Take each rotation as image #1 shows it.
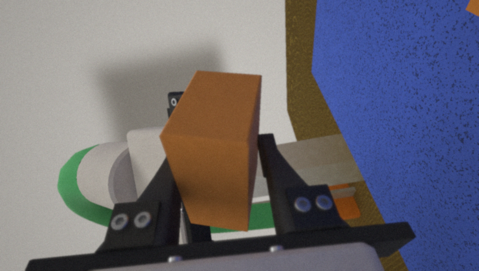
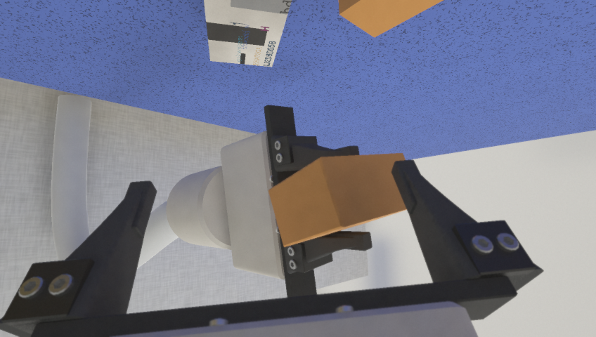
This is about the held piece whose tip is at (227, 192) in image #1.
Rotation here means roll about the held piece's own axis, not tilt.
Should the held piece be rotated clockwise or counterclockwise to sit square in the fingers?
counterclockwise

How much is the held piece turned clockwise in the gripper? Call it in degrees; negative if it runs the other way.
15
